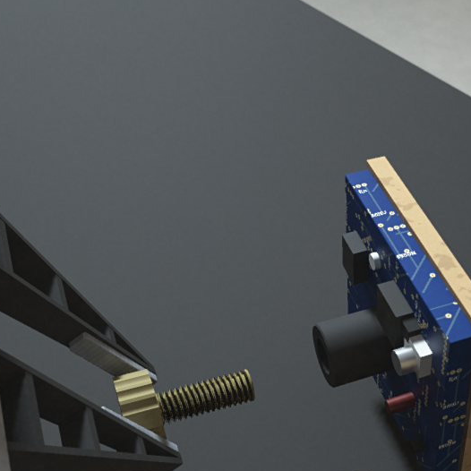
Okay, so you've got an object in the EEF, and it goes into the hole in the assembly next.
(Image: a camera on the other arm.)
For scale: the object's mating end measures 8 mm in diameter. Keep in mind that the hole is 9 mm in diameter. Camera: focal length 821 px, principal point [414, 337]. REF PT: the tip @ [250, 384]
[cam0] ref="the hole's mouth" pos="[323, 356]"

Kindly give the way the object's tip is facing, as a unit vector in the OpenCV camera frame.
[0.90, -0.24, 0.35]
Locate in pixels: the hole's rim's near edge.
[326, 355]
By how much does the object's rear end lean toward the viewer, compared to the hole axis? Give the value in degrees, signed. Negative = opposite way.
2.9
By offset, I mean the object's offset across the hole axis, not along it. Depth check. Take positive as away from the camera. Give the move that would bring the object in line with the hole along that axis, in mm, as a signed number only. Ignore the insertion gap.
-2.0
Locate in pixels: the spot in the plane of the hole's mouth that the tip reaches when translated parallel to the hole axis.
[323, 363]
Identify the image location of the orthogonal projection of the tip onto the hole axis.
[249, 377]
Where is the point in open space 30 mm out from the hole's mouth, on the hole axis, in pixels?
[199, 392]
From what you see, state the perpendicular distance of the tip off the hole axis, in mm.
2.6
